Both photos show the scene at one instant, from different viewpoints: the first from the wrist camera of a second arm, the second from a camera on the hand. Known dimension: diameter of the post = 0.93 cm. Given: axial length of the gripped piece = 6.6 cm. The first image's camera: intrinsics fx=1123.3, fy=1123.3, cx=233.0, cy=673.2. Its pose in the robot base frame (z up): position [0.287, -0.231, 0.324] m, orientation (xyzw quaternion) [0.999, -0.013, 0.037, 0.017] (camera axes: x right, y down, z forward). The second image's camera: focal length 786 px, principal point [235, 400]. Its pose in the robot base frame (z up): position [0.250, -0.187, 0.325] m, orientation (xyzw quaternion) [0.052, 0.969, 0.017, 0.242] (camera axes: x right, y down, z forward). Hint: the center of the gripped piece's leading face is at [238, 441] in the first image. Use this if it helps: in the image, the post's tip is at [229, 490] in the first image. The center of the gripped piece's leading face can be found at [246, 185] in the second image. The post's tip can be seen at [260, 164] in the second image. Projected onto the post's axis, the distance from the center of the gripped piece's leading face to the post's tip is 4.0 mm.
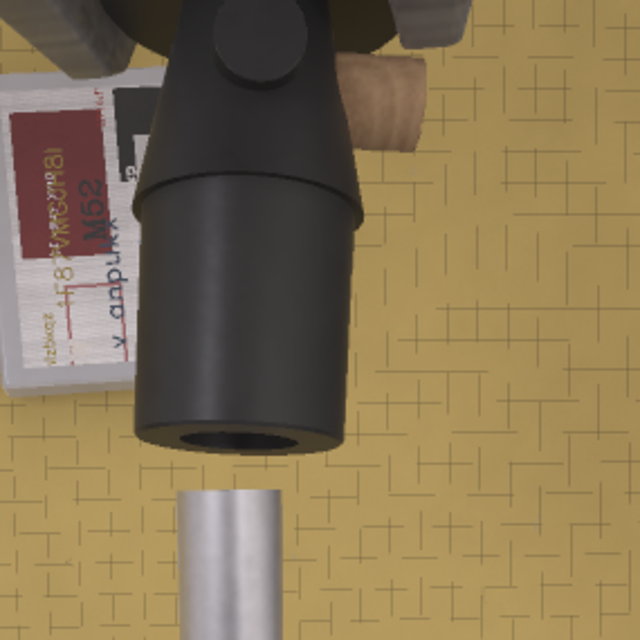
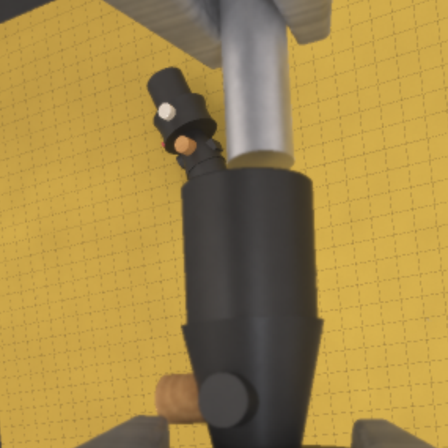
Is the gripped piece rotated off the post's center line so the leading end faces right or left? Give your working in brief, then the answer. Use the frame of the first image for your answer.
Leading end at [238, 441]
30 mm back along its center line: [253, 73]
If it were straight, that would be at [233, 56]
The difference has a component of 20.2 px right
At about 12.36 px/mm, that's 20.2 / 12.36 = 1.6 mm
Its rear end leans asin(1.6 / 30) = 3° that way, so its leading end points left
So: Left
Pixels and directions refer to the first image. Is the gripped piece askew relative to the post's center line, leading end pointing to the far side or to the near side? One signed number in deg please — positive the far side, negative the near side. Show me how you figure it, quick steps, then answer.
Leading end at [238, 441]
30 mm back along its center line: [253, 73]
If it were straight, that would be at [233, 56]
The difference has a component of 14.5 px to the far side
At about 4.6 px/mm, that's 14.5 / 4.6 = 3.2 mm
Its rear end leans asin(3.2 / 30) = 6° that way, so its leading end points to the near side
So: -6
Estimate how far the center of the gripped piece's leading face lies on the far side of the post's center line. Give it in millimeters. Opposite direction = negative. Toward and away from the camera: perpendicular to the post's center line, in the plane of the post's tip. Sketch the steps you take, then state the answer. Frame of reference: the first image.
The first image: leading end at [238, 441], post at [229, 490]
The second image: leading end at [246, 185], post at [260, 164]
Let g be the gap along the axis, d the offset away from the first image's camera, and s the offset to the right in the first image
s ≈ 0.9 mm
In the first image it looks 4.0 mm out along the axis: 1.0 g = 4.0
In the second image it looks -2.1 mm across the axis (right is positive): 0.36 d - 0.93 s = -2.1
Solving: g = 4.0 mm, d = -3.5 mm
So: -3.5
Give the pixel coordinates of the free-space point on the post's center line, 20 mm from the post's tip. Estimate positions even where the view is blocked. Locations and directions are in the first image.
[225, 250]
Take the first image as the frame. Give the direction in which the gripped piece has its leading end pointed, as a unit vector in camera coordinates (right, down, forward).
[-0.04, 1.00, 0.06]
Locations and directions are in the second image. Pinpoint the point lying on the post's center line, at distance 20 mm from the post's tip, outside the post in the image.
[268, 306]
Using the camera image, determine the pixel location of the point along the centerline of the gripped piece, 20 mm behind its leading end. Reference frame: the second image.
[252, 335]
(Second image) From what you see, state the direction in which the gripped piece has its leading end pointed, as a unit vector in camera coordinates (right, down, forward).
[-0.04, -1.00, -0.01]
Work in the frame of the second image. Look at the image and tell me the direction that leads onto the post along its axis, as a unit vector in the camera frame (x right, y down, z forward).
[-0.05, -0.99, 0.11]
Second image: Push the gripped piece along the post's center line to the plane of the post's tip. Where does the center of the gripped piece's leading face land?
[245, 156]
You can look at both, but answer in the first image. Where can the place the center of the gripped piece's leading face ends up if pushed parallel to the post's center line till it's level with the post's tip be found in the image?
[239, 489]
